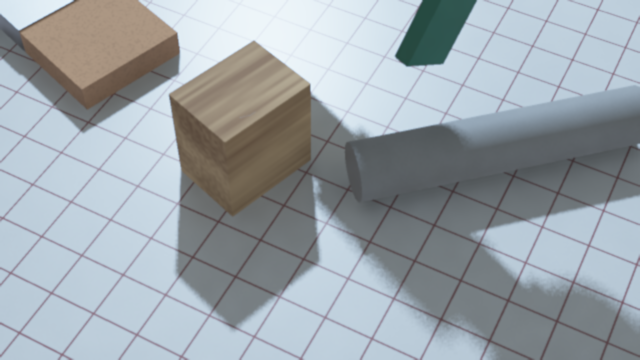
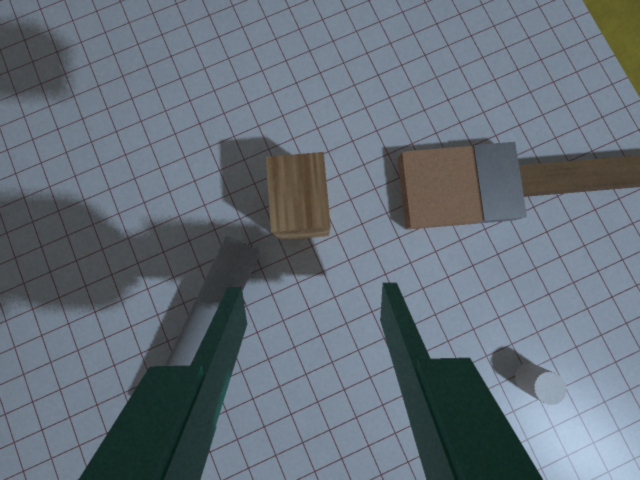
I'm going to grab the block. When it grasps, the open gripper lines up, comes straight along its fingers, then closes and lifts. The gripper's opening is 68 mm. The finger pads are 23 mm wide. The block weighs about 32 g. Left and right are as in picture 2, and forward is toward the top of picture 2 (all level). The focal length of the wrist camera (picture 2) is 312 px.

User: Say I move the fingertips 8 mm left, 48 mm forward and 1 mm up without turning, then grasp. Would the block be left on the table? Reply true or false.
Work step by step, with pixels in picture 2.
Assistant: Open fingertips: (230, 210) and (363, 206)
Their height above the table: 44 mm
Way in: clear.
The fingers overlap it by 5 mm from their tips.
Width at the pads: 30 mm
Once gripped, the pads press on it head-on.
Weight: about 32 g
Center of mass: (300, 200)
The pads can hold that.
Answer: false

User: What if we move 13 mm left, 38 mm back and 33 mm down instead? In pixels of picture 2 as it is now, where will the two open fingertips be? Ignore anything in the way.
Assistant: (235, 364) and (349, 360)

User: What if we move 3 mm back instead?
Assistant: (244, 311) and (381, 307)

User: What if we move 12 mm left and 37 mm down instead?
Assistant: (240, 299) and (350, 295)

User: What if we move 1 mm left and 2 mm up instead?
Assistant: (241, 305) and (378, 301)
